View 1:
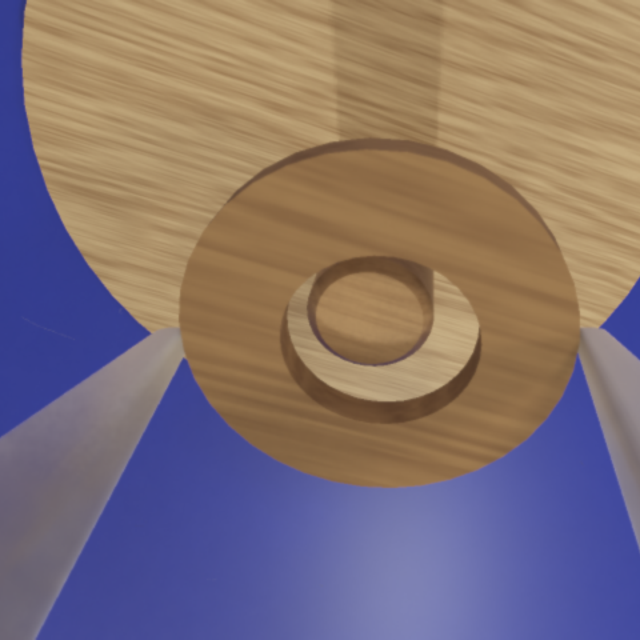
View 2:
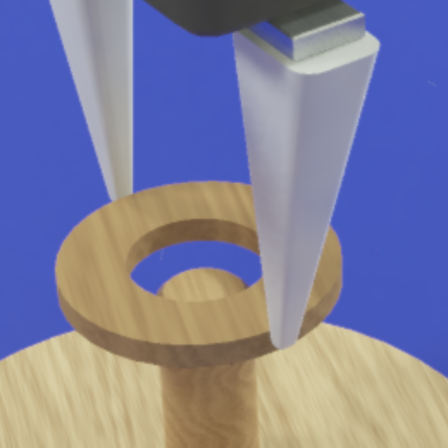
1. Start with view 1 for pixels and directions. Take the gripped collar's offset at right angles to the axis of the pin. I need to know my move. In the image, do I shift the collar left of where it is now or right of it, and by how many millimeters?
Left of it, 2.7 mm
